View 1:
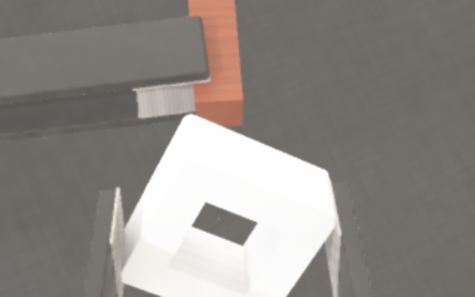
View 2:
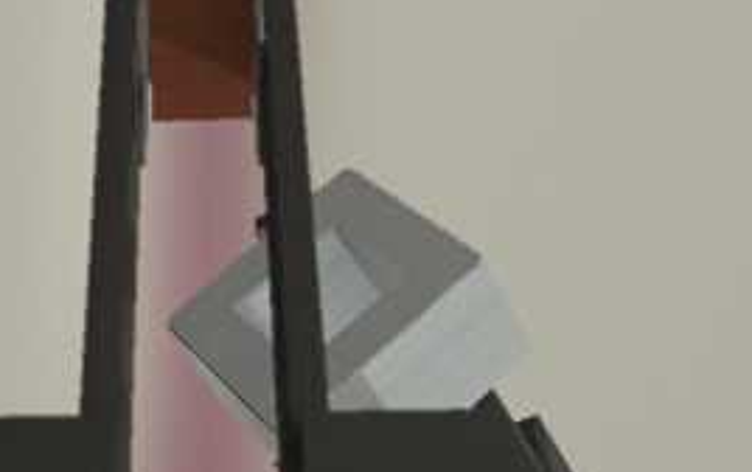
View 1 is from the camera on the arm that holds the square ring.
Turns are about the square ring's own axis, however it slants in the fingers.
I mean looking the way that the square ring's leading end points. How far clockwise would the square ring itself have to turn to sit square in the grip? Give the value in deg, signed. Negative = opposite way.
-28
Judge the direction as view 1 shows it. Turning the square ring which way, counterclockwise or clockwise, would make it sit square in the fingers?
Counterclockwise
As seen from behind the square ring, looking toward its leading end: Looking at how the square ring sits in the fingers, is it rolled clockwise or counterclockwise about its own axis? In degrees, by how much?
28° clockwise
